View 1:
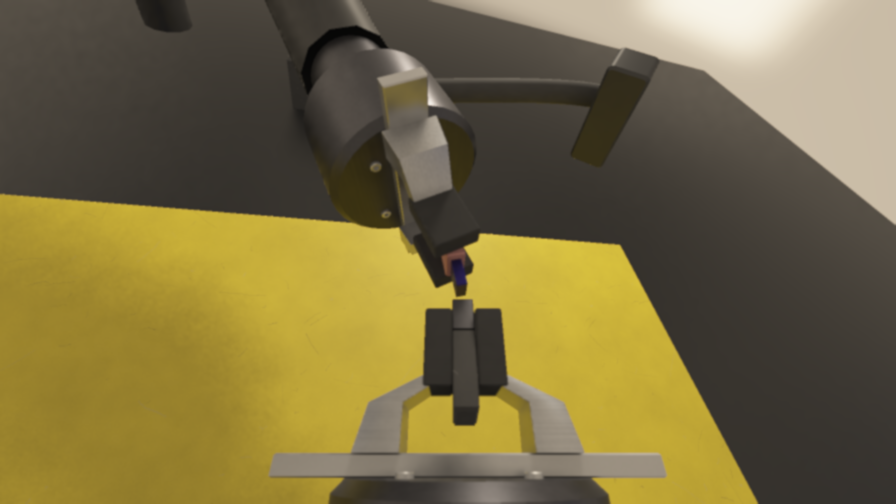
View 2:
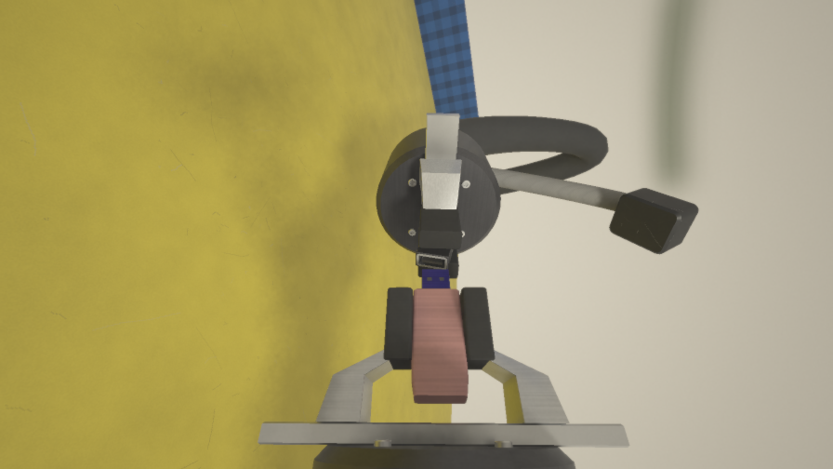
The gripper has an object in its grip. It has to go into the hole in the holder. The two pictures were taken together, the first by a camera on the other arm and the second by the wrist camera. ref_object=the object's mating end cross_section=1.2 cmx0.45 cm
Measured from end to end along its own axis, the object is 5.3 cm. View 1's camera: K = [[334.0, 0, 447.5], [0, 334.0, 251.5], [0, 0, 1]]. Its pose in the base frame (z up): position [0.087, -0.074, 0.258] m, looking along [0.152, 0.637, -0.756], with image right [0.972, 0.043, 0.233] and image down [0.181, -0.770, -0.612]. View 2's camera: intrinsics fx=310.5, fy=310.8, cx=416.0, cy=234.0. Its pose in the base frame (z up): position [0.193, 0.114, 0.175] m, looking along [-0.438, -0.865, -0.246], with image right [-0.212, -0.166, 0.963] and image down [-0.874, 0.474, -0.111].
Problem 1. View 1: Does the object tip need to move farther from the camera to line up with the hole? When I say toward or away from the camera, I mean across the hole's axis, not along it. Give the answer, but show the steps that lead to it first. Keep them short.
View 1: tip at (461, 291), hole at (461, 310)
View 2: tip at (434, 272), hole at (431, 261)
Let g be the gap along the axis, d the offset away from view 1's camera, and s the offset to the right in view 1
s ≈ 0.2 mm
In view 1 it looks 7.7 mm out along the axis: 0.83 g - 0.56 d = 7.7
In view 2 it looks 2.9 mm across the axis (right is positive): -0.98 d - 0.19 s = 2.9
Solving: g = 7.3 mm, d = -3.0 mm
So: Yes
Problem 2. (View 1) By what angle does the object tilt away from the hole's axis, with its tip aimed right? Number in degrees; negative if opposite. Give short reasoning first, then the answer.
Tip at (461, 291)
10 mm back along its center line: (456, 269)
If it were straight, that would be at (461, 272)
The difference has a component of 4.4 px left
At about 2.35 px/mm, that's 4.4 / 2.35 = 1.9 mm
Its rear end leans asin(1.9 / 10) = 11° that way, so its tip points right
So: +11
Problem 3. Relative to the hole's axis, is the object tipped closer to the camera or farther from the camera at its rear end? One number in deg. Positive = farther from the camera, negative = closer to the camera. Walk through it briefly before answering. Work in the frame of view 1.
Tip at (461, 291)
10 mm back along its center line: (456, 269)
If it were straight, that would be at (461, 272)
The difference has a component of 3.7 px closer to the camera
At about 1.54 px/mm, that's 3.7 / 1.54 = 2.4 mm
Its rear end leans asin(2.4 / 10) = 14° that way, so its tip points farther from the camera
So: -14
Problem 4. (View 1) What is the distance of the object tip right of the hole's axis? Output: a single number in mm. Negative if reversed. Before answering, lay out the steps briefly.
Tip at (461, 291), hole at (461, 310)
Gap along the axis ≈ 7.2 mm
Pushed straight in, it lands at (462, 305)
Its miss has a component of 0.5 px right
Scale that way ≈ 2.52 px/mm
Offset = 0.5 / 2.52 = 0.2 mm
So: +0.2
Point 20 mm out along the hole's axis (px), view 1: (460, 272)
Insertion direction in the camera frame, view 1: [0.00, 0.72, -0.70]
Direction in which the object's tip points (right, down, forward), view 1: [0.20, 0.84, -0.50]
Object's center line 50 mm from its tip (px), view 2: (439, 389)
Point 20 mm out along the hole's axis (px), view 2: (421, 289)
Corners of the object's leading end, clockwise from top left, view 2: (421, 268), (448, 268), (448, 275), (421, 275)
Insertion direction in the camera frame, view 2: [0.24, -0.50, 0.83]
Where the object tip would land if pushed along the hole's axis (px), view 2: (438, 262)
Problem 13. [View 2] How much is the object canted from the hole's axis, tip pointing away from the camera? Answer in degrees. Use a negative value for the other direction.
-9
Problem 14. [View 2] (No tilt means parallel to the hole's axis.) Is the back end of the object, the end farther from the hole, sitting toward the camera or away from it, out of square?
Away from it
